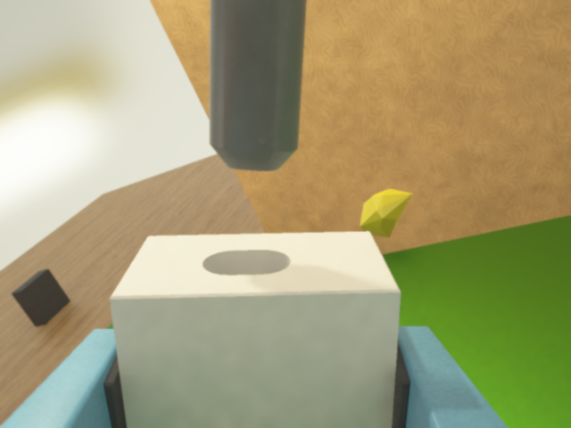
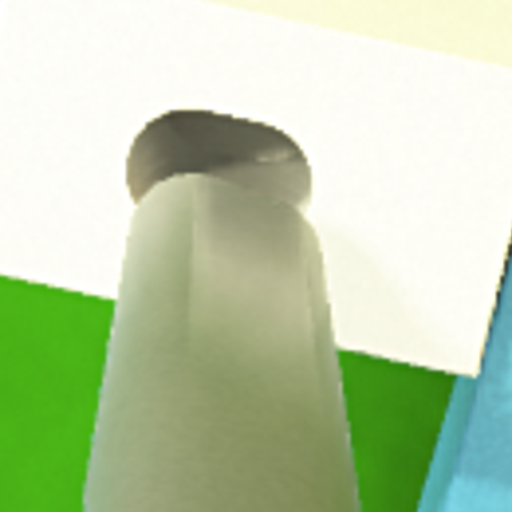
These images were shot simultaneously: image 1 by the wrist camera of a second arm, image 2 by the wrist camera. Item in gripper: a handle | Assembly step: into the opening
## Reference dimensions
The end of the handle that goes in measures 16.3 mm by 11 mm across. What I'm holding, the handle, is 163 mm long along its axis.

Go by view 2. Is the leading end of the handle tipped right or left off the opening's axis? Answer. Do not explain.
left

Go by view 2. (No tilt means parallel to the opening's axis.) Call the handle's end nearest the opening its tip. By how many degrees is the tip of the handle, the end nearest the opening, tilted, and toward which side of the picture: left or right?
4° to the left

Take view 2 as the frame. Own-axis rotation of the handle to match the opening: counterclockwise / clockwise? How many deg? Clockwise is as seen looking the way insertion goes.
counterclockwise, 9°

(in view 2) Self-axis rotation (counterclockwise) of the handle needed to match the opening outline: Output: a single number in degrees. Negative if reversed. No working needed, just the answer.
+9

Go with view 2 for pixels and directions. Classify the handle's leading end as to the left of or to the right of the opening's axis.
right

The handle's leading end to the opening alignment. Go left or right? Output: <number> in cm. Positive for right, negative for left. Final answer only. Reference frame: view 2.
-0.19

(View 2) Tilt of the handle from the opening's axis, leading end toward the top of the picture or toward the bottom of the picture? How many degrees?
0°
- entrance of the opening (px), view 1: (246, 261)
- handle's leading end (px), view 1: (253, 166)
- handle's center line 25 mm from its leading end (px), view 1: (257, 23)
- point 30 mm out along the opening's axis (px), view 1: (240, 107)
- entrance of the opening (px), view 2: (219, 178)
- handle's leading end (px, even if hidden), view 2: (225, 237)
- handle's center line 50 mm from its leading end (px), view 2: (223, 445)
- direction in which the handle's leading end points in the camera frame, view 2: [-0.02, -0.21, 0.98]
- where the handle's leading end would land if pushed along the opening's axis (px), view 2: (239, 182)
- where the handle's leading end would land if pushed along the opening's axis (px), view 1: (256, 261)
